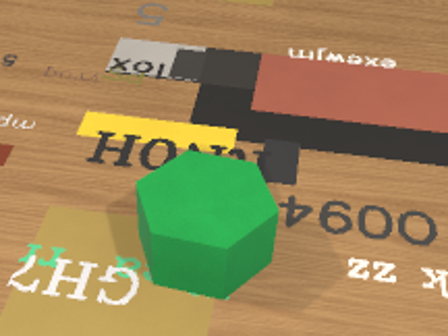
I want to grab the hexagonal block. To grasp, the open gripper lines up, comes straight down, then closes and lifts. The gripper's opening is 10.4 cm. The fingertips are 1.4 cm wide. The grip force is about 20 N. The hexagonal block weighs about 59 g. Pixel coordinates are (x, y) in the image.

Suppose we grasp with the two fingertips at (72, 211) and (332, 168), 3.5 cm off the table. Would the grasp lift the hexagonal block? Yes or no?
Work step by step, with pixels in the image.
Way in: clear.
Between the pads: nothing. They close 0.5 cm short of it.
Answer: No
